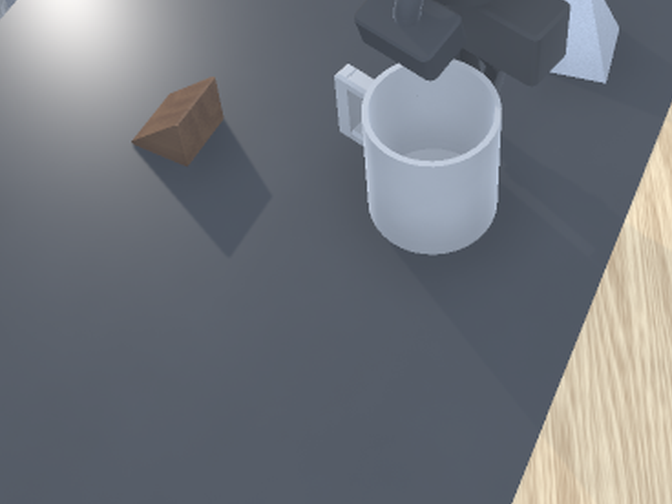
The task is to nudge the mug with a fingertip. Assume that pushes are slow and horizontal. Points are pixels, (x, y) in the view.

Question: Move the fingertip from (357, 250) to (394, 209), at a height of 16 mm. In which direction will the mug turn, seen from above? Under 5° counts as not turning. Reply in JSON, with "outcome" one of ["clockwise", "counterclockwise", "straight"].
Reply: {"outcome": "straight"}
